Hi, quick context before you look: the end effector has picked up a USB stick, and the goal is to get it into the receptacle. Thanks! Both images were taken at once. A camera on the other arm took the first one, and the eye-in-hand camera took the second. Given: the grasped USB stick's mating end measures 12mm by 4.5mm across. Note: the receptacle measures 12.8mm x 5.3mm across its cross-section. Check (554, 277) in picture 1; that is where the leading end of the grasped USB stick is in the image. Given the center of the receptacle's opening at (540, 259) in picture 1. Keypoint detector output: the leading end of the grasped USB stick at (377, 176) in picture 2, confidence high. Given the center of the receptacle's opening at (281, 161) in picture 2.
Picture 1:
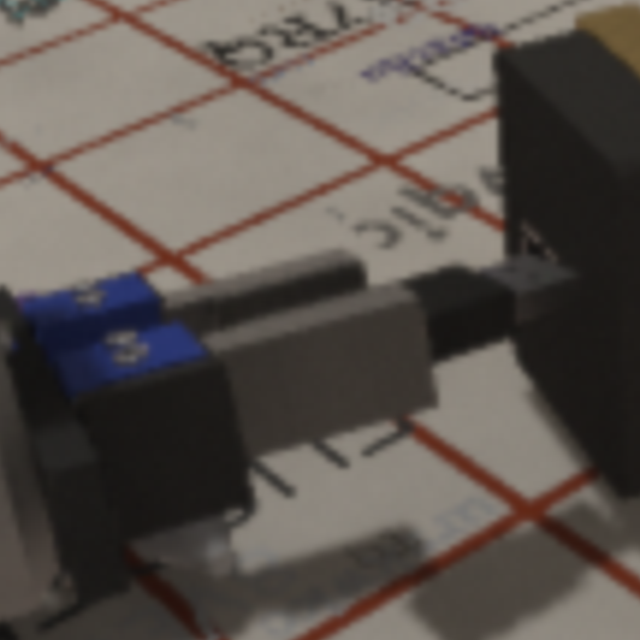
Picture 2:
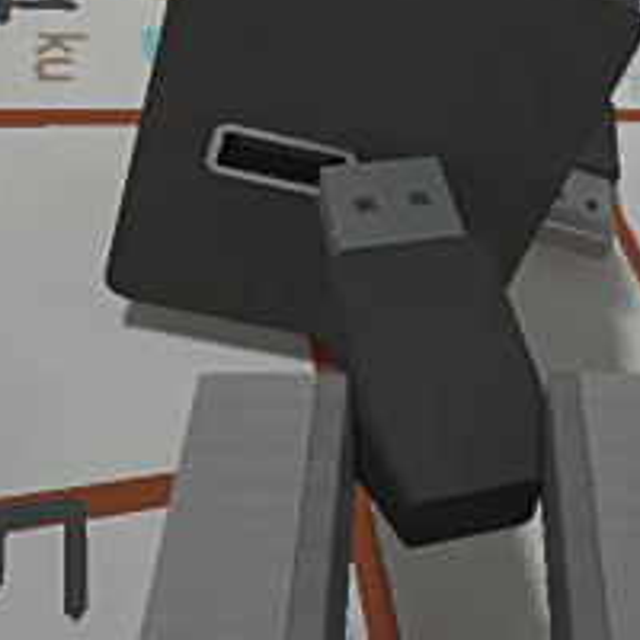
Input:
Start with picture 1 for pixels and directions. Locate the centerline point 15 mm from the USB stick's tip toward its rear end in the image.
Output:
(469, 304)

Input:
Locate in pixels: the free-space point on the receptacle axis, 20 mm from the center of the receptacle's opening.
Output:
(414, 293)

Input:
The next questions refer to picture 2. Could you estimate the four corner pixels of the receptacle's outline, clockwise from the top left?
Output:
(225, 129), (348, 157), (335, 192), (214, 165)

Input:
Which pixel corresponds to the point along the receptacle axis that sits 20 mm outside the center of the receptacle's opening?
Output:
(247, 339)

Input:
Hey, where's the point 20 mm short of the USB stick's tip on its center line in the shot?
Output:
(426, 347)

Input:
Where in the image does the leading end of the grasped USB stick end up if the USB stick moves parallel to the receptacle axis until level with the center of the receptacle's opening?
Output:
(378, 163)

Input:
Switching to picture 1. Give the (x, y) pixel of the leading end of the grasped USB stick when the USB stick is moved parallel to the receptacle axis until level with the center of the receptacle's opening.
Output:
(565, 274)

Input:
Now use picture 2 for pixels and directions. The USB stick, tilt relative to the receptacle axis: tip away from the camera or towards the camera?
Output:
away

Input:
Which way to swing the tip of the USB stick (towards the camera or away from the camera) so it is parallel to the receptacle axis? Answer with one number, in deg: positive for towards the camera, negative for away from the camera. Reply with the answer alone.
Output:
+5

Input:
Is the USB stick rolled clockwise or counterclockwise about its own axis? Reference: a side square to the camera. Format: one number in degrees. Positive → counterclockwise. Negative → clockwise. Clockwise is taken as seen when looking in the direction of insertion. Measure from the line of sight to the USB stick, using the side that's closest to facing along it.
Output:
-18

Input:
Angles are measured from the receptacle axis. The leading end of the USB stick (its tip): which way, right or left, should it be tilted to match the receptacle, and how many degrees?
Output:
Right, 15°

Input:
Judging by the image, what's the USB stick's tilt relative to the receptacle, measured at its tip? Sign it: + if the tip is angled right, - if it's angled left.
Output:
-15°

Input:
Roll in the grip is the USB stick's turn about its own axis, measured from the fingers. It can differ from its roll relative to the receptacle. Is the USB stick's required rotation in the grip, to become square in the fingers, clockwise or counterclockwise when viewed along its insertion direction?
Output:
Counterclockwise

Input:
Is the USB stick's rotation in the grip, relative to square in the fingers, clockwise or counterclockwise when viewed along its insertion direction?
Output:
Clockwise

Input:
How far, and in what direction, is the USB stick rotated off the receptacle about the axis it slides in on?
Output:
10 degrees counterclockwise

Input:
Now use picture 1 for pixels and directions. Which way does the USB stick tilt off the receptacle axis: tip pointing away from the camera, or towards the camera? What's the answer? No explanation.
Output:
away

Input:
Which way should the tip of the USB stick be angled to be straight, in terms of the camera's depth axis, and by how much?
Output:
Toward the camera, 15°

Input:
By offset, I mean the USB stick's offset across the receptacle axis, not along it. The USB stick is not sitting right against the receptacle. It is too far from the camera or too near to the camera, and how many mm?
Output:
Too near to the camera, by 9 mm.

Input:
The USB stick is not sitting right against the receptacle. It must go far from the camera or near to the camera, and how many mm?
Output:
Far from the camera, by 9 mm.
